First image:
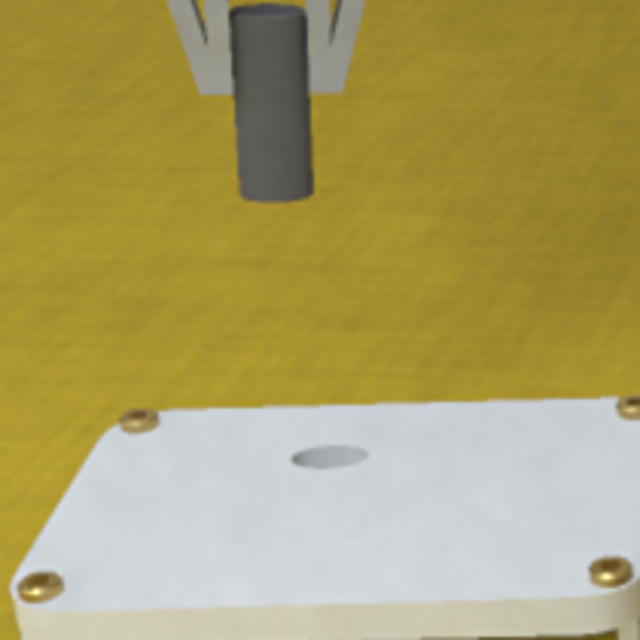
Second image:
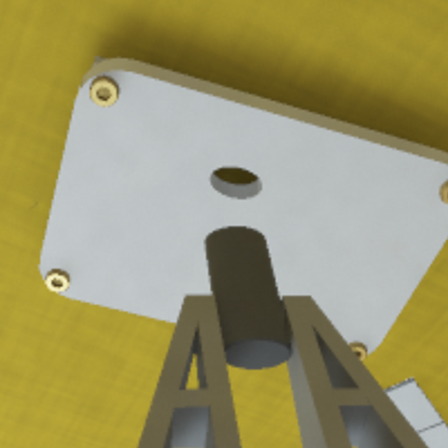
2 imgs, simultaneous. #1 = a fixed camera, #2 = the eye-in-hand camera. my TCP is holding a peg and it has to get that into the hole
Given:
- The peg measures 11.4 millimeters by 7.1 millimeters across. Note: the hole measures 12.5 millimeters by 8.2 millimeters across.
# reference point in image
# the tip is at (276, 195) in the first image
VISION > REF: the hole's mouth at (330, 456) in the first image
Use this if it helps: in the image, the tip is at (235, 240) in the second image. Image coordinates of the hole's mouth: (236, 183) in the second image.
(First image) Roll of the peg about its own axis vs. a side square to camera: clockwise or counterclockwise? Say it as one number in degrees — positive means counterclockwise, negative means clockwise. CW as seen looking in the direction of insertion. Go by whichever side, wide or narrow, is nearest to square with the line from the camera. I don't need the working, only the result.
0

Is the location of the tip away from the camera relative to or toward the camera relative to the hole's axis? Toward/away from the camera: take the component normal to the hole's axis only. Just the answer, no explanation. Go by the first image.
away

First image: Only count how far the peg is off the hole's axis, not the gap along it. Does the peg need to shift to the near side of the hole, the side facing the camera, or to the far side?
near

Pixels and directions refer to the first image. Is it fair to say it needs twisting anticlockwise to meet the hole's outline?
No

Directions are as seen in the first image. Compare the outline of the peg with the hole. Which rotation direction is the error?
Counterclockwise

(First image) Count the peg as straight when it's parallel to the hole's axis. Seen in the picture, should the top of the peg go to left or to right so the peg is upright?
left

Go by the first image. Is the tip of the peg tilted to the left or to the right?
The tip is tilted to the left.
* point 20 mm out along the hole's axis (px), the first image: (313, 343)
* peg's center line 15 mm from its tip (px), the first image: (272, 104)
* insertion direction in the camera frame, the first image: [0.03, 0.89, 0.45]
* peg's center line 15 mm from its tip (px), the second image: (245, 293)
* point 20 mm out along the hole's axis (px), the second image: (238, 232)
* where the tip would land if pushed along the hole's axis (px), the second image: (230, 133)
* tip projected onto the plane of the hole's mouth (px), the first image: (310, 425)

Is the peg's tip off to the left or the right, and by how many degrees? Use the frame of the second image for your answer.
The left, 5°

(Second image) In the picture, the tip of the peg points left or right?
left
